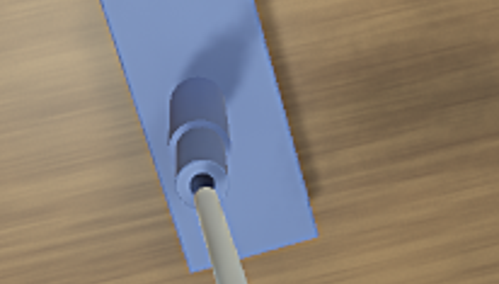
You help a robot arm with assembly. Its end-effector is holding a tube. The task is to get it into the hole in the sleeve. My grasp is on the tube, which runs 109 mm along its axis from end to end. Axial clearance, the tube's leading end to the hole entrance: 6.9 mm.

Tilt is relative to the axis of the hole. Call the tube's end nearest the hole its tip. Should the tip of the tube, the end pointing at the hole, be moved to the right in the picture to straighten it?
Yes
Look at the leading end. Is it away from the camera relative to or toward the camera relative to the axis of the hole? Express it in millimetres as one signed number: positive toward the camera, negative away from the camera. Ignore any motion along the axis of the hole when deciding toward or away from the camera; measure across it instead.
0
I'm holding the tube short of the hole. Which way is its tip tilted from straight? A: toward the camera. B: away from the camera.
B
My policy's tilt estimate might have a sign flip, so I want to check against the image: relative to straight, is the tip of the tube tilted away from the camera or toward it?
The tip is tilted away from the camera.
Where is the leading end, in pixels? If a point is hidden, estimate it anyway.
(205, 198)
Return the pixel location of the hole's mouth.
(202, 185)
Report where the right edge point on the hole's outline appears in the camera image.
(214, 184)
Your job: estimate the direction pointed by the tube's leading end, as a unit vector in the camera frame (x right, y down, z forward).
[-0.19, -0.21, 0.96]
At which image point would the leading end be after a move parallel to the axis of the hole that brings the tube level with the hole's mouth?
(204, 186)
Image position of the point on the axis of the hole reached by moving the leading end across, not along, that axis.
(202, 197)
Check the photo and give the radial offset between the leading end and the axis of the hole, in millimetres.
1 mm
